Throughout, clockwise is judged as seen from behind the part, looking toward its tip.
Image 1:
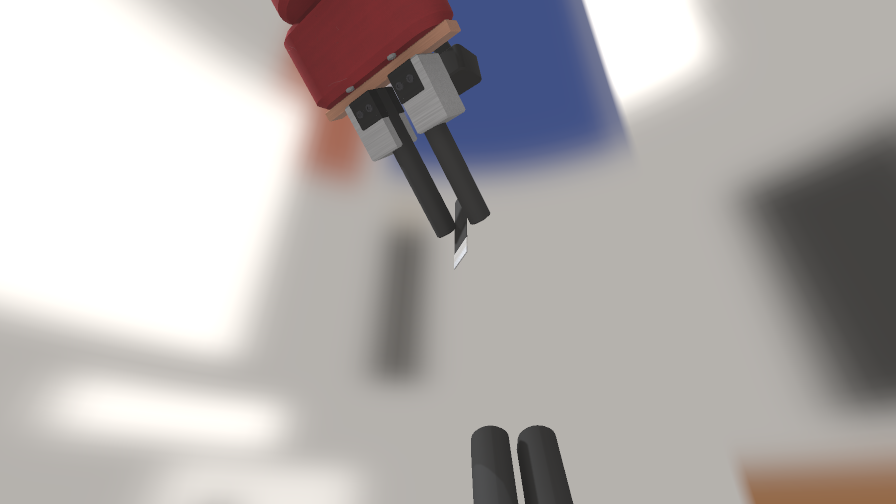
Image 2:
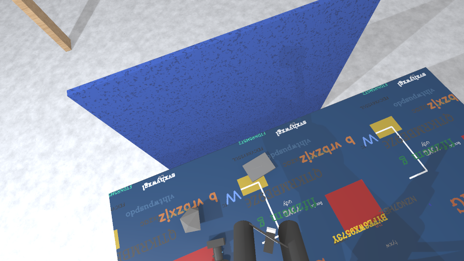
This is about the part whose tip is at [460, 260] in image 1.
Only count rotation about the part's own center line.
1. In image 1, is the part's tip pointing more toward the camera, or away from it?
toward
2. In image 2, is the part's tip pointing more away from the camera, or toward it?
away
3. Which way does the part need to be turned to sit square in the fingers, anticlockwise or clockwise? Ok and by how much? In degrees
31° anticlockwise
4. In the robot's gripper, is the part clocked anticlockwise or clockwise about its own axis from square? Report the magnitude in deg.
31° clockwise
